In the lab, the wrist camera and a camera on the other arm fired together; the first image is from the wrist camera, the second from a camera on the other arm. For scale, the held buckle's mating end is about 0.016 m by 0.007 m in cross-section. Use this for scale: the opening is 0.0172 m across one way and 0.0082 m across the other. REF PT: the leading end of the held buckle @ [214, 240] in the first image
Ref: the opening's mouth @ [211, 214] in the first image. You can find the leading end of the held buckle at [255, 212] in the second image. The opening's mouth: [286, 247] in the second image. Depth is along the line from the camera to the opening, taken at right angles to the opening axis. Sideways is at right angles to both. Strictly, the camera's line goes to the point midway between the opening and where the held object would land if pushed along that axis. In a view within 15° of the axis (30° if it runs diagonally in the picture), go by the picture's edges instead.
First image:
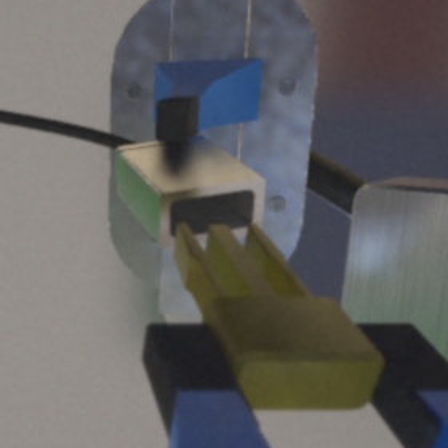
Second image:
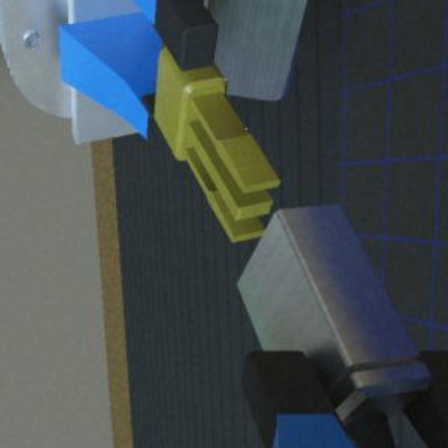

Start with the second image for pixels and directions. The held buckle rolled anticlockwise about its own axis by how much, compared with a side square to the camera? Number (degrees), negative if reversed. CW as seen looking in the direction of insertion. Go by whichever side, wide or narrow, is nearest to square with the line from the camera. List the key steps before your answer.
Across its leading end, its midline runs from [237, 216] to [272, 208]
Square to the camera, that would run from [238, 222] to [271, 202]
So it's rolled about 31° anticlockwise
Answer: 31
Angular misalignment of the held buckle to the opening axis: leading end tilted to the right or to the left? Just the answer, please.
right
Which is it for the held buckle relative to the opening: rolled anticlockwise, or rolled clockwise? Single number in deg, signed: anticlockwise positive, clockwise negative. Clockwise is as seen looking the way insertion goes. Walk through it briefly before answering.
Across its leading end, its midline runs from [237, 216] to [272, 208]
Matched to the opening, that would run from [238, 214] to [271, 210]
So it's rolled about 7° clockwise
Answer: -7
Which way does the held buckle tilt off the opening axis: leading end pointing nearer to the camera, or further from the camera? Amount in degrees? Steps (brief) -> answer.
Leading end at [255, 212]
30 mm back along its center line: [198, 118]
If it were straight, that would be at [208, 105]
The difference has a component of 6.3 px further from the camera
At about 3.29 px/mm, that's 6.3 / 3.29 = 1.9 mm
Its back end leans asin(1.9 / 30) = 4° that way, so its leading end points nearer to the camera
Answer: 4 degrees nearer
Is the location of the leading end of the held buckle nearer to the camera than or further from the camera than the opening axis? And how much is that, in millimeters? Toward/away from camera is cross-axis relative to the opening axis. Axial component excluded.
3.5 mm further
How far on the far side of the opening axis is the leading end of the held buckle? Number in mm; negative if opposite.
3.5
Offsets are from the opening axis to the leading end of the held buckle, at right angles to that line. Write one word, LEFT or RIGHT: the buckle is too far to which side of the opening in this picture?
LEFT
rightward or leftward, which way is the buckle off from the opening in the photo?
leftward
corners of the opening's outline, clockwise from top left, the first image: [169, 201], [255, 188], [252, 226], [169, 239]
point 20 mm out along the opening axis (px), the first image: [255, 254]
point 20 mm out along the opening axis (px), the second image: [248, 166]
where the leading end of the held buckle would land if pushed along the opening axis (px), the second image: [277, 262]
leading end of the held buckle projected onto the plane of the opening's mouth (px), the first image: [190, 217]
